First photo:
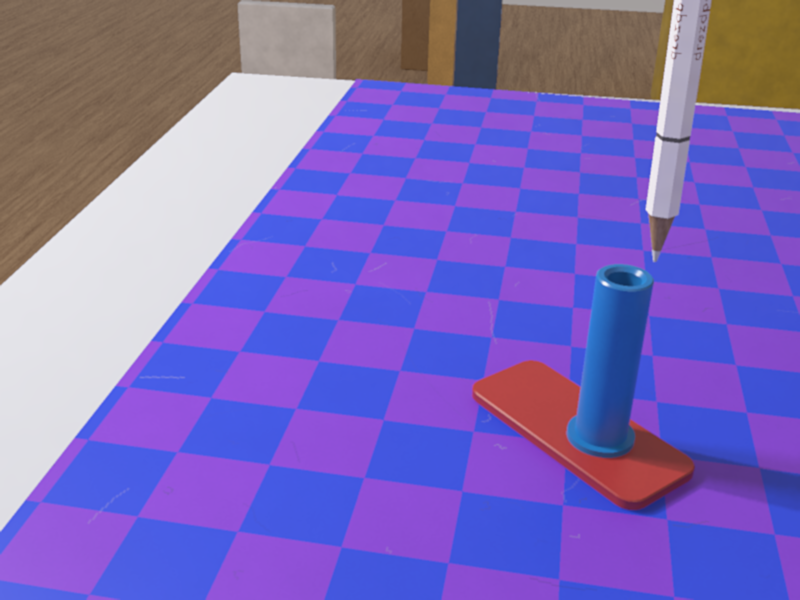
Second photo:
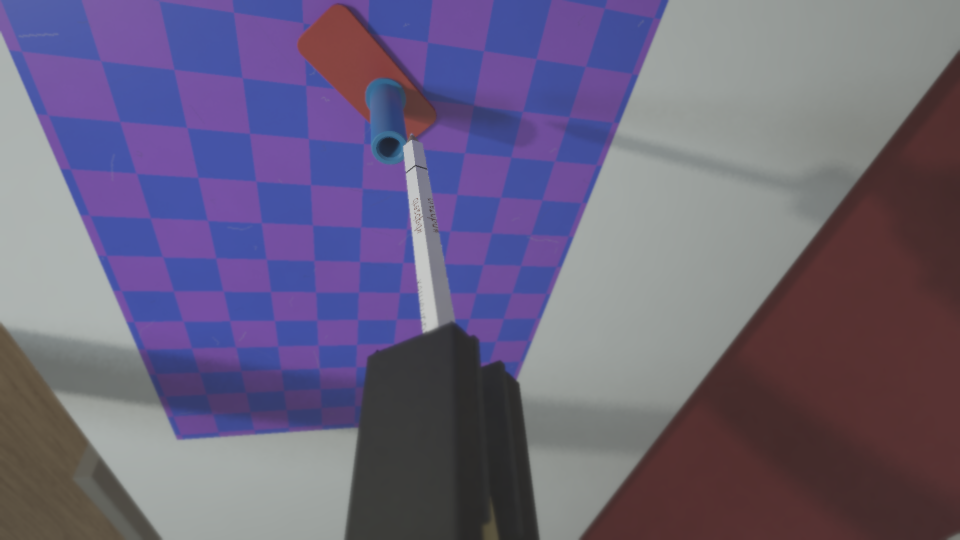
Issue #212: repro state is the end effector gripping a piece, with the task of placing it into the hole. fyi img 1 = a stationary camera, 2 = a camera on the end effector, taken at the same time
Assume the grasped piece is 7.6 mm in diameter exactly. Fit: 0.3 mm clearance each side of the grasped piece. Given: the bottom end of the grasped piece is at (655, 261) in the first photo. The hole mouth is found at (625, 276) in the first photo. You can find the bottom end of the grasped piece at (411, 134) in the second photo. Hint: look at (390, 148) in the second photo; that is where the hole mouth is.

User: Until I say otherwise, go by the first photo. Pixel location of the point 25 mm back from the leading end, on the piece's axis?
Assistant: (669, 162)
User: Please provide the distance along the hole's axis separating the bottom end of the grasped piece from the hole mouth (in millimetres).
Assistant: 1.2
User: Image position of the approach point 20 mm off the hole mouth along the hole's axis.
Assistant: (637, 198)
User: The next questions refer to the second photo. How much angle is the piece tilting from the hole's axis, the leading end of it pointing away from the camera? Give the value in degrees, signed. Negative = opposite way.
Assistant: +2
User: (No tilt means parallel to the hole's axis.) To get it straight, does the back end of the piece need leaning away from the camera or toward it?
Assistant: Away from the camera
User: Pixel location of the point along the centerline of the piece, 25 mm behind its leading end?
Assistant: (416, 166)
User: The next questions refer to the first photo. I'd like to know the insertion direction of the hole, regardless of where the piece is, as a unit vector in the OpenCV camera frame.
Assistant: [-0.02, 0.87, 0.49]
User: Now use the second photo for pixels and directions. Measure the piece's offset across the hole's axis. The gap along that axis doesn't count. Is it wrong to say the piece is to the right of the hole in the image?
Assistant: No
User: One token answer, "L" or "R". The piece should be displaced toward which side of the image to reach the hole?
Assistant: L
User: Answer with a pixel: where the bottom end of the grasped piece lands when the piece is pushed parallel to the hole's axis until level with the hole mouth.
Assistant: (411, 132)
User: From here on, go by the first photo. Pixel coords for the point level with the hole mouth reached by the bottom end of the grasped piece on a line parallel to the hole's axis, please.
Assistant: (654, 265)
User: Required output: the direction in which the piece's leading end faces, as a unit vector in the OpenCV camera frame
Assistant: [-0.01, 0.89, 0.45]
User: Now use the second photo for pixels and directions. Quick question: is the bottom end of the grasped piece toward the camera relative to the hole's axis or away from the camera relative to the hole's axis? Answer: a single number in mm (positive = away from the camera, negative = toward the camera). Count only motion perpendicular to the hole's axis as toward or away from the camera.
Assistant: -5.5
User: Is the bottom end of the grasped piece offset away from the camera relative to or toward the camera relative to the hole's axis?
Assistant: toward
